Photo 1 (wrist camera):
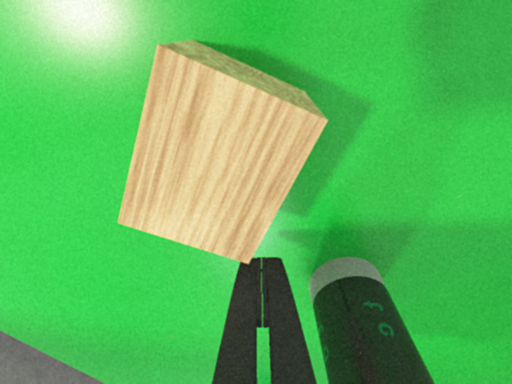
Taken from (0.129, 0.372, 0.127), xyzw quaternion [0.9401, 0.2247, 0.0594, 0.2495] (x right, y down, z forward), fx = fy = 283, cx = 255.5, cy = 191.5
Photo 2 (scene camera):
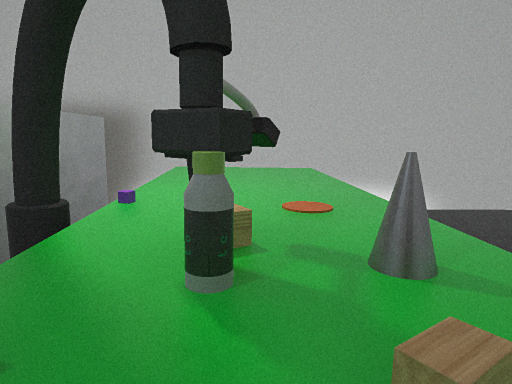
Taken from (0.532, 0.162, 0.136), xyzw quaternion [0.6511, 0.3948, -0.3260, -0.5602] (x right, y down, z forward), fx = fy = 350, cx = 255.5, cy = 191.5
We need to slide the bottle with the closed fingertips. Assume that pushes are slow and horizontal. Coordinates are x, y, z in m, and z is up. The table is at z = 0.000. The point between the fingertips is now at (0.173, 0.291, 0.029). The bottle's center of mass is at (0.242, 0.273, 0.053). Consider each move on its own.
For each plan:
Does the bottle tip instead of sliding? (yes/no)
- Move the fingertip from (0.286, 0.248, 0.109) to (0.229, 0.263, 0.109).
yes
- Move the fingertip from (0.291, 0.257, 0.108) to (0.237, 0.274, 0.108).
yes
